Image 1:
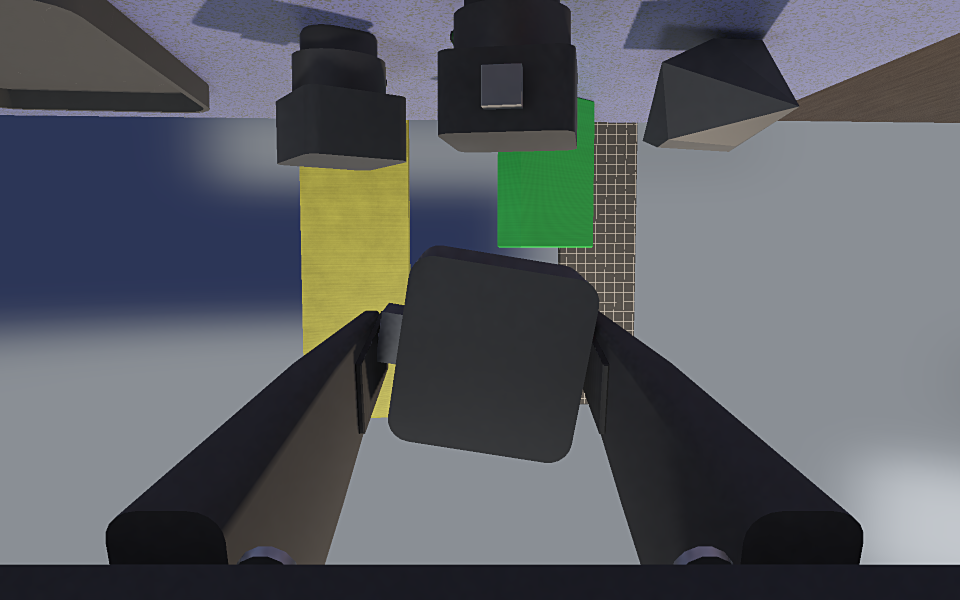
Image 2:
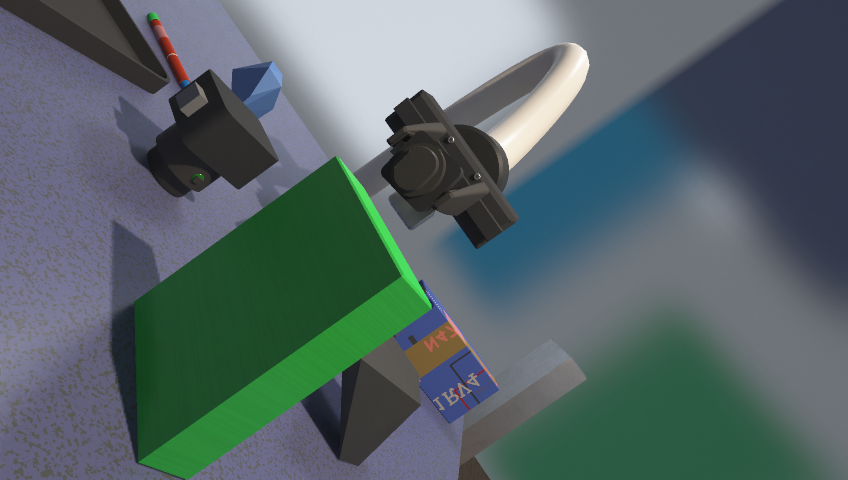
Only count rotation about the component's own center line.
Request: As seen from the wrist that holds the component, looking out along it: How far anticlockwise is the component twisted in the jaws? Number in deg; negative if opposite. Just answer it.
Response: -9
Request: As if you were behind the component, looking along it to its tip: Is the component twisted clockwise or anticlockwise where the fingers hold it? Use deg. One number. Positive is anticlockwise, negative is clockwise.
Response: -9
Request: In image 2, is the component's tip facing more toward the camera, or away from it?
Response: Toward
